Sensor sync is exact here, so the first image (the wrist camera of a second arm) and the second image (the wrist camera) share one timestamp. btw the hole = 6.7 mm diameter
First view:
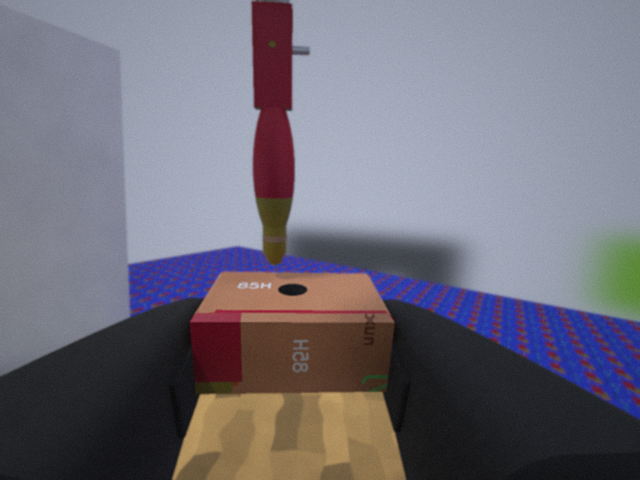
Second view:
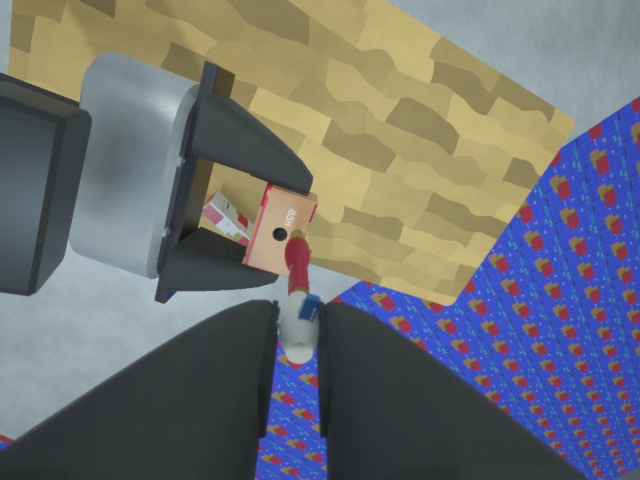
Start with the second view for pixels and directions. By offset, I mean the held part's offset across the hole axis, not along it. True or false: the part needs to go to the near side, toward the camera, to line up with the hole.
False
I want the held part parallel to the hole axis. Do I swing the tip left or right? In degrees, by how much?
right, 1 degree
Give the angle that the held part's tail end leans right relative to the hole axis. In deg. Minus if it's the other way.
1
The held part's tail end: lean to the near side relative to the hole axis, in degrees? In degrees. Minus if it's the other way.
0
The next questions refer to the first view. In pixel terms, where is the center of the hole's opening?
[292, 289]
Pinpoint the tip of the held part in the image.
[274, 263]
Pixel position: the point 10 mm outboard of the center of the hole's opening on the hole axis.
[293, 248]
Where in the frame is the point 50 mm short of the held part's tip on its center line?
[272, 35]
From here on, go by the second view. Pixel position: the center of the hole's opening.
[279, 234]
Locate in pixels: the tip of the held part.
[296, 233]
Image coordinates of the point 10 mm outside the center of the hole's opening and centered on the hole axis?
[278, 242]
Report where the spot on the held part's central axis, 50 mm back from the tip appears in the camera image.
[298, 290]
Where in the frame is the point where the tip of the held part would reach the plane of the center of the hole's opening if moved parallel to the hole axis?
[297, 229]
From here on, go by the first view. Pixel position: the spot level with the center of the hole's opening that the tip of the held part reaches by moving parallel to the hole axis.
[274, 277]
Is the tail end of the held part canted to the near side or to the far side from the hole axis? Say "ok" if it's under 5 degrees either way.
ok
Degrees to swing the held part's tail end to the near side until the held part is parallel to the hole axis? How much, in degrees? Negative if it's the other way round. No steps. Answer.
1
